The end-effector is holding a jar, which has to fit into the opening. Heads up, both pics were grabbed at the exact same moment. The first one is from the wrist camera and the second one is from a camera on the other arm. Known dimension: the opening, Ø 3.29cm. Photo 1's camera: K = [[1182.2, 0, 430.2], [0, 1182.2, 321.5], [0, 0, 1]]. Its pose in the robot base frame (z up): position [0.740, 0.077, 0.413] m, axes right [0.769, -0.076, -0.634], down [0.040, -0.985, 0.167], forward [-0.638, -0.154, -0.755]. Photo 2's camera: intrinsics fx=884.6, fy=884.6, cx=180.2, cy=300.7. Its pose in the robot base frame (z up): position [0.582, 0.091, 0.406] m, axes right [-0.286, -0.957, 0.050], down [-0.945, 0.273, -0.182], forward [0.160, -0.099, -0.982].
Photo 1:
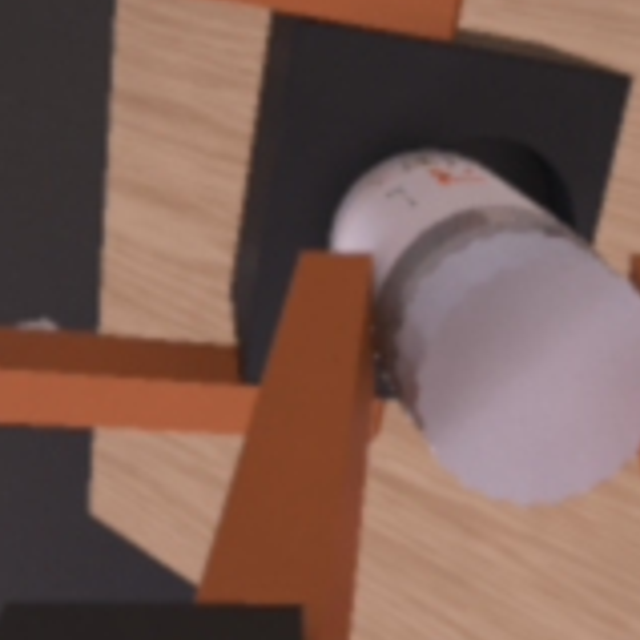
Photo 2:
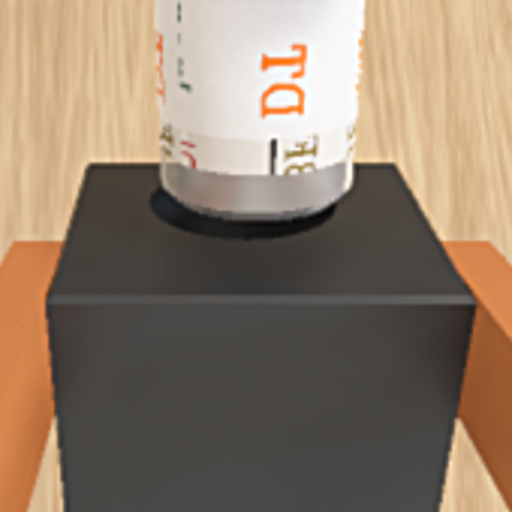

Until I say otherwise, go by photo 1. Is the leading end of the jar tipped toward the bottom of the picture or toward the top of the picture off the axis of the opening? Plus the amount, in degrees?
down, 1°
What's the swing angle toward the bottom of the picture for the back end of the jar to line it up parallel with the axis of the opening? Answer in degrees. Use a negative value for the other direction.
1
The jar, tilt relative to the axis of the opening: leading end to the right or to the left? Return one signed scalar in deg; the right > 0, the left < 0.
-1
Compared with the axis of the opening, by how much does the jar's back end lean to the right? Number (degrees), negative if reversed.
1
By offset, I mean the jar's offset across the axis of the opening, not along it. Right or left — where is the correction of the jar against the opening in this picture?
Right
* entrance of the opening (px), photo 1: [480, 234]
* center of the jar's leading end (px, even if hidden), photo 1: [423, 243]
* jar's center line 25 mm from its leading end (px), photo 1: [460, 286]
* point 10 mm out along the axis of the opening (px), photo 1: [495, 249]
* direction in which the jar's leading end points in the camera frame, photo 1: [-0.21, -0.30, 0.93]
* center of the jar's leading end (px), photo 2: [255, 188]
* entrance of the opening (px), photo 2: [242, 200]
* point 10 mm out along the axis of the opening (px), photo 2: [243, 146]
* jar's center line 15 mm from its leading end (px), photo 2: [257, 97]
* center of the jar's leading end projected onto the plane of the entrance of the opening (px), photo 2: [254, 225]
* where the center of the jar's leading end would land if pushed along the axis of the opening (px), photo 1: [416, 233]
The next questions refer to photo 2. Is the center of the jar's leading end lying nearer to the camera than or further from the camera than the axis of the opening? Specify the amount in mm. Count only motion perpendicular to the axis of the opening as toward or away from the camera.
nearer, 11 mm
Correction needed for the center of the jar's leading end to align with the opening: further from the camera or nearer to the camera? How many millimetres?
further, 11 mm
